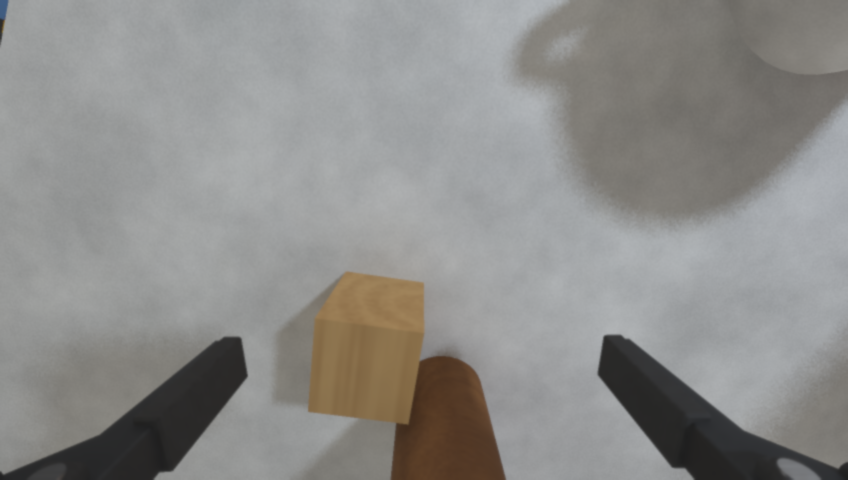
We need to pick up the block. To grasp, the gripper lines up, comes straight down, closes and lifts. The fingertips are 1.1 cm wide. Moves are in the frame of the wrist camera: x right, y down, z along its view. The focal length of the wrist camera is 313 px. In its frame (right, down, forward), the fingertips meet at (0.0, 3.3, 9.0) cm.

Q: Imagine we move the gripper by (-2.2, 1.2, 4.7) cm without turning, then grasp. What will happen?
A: It's held firmly, and lifts cleanly.

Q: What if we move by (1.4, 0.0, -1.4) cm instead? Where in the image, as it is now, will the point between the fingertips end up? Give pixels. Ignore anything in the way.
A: (479, 377)

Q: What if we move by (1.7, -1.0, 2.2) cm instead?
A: (471, 304)
